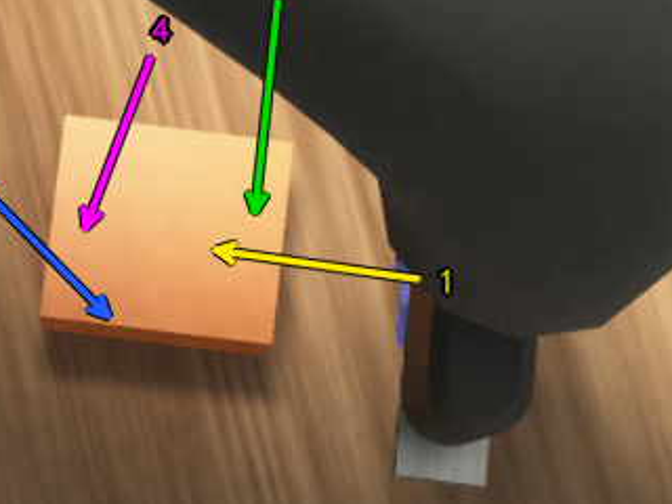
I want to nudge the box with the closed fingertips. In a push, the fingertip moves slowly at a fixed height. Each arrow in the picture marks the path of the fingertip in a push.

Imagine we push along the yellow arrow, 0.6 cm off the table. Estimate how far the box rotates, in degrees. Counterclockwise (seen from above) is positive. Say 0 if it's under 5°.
0
